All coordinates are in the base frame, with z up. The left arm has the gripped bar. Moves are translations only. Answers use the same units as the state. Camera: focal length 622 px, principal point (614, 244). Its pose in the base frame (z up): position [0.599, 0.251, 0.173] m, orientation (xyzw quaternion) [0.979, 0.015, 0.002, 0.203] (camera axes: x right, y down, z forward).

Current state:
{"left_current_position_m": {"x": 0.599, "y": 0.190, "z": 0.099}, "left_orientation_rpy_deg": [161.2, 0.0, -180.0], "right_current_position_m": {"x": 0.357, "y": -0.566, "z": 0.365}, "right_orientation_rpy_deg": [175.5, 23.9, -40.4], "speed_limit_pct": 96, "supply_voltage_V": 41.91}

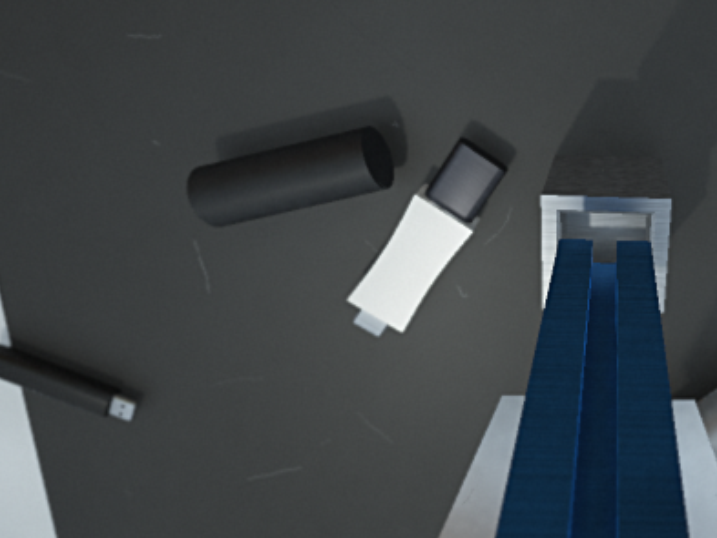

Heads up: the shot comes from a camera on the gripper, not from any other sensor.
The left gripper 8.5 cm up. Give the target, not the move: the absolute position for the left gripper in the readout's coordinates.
{"x": 0.599, "y": 0.190, "z": 0.184}
